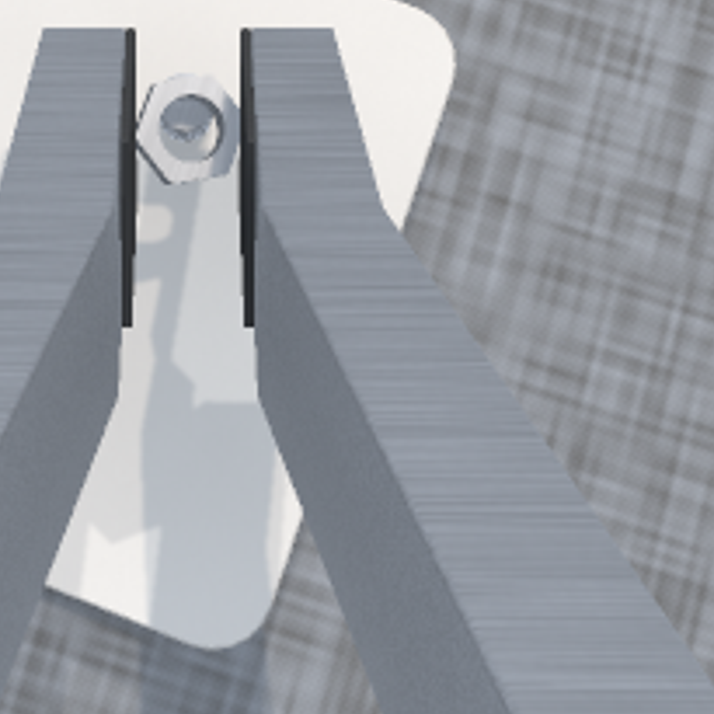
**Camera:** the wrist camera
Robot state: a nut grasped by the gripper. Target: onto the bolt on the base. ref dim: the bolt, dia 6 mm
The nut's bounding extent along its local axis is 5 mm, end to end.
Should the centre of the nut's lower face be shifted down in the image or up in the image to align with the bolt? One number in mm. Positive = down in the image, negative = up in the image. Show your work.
Leading end at (184,131), bolt at (185,102)
Gap along the axis ≈ 0.8 mm
Pushed straight on, it lands at (184,132)
Its miss has a component of 29.9 px down in the image
Scale that way ≈ 10.25 px/mm
Offset = 29.9 / 10.25 = 2.9 mm
Answer: -2.9

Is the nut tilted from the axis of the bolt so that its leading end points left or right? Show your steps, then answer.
Leading end at (184,131)
10 mm back along its center line: (199,125)
If it were straight, that would be at (184,124)
The difference has a component of 14.5 px right
At about 10.72 px/mm, that's 14.5 / 10.72 = 1.4 mm
Its rear end leans asin(1.4 / 10) = 8° that way, so its leading end points left
Answer: Left

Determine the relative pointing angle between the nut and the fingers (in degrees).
35°

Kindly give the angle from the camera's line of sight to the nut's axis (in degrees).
8°

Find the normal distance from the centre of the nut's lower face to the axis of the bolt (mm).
2.9 mm
